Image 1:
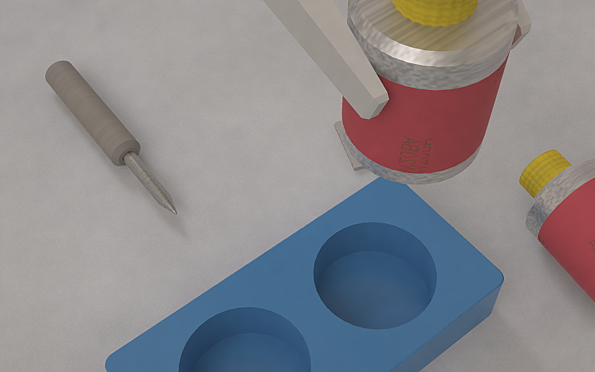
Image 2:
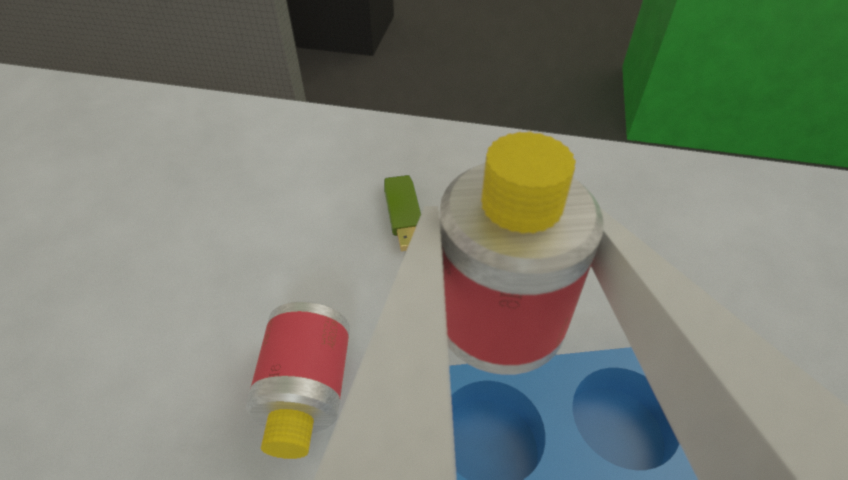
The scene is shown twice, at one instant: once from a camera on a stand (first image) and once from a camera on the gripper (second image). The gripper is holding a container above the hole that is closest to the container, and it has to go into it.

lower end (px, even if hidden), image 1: [410, 132]
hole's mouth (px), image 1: [374, 273]
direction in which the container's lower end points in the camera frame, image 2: [0.00, 0.68, 0.73]
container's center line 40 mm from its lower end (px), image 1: [432, 6]
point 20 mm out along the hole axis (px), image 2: [497, 407]
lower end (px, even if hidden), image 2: [500, 320]
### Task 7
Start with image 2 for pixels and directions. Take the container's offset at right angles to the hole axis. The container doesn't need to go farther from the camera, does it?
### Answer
No, it doesn't.
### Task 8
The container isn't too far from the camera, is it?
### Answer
Yes, it is.
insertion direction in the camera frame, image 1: [0.02, 0.60, 0.80]
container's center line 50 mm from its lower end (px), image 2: [527, 176]
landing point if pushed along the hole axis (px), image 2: [479, 422]
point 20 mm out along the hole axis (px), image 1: [378, 238]
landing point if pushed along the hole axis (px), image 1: [390, 274]
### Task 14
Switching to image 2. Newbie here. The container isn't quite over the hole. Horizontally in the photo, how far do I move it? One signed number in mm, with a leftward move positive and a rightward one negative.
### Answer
-4.6 mm
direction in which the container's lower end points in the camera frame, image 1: [0.01, 0.57, 0.82]
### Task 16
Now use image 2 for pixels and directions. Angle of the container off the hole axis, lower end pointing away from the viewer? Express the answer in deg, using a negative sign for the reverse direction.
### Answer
-1.8
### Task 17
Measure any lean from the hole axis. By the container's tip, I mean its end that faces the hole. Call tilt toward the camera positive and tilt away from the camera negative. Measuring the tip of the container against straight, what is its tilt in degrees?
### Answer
+1.8°
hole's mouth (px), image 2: [491, 430]
